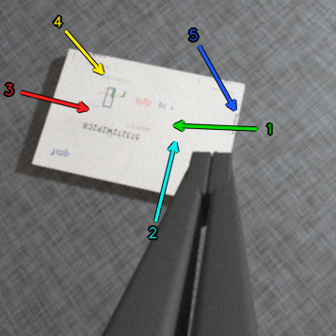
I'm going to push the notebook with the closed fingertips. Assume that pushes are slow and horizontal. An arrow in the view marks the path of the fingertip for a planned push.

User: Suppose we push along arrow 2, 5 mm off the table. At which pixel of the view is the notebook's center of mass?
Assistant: [142, 124]

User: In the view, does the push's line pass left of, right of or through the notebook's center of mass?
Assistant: Right of it

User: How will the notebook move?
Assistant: It slides, and turns counterclockwise by about 20° (seen from above).
